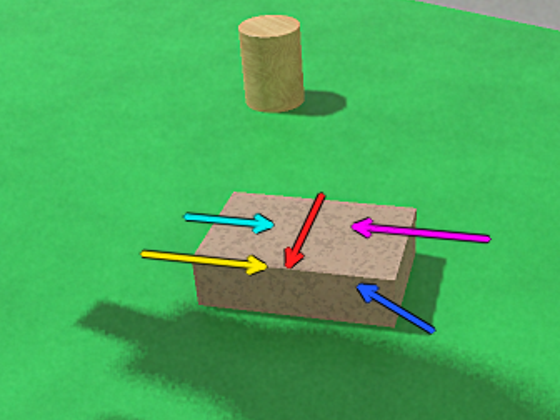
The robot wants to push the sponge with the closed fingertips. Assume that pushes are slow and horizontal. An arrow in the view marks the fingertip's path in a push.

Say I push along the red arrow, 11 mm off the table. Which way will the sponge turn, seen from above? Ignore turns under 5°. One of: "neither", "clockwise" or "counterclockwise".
counterclockwise

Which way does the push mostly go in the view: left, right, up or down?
down
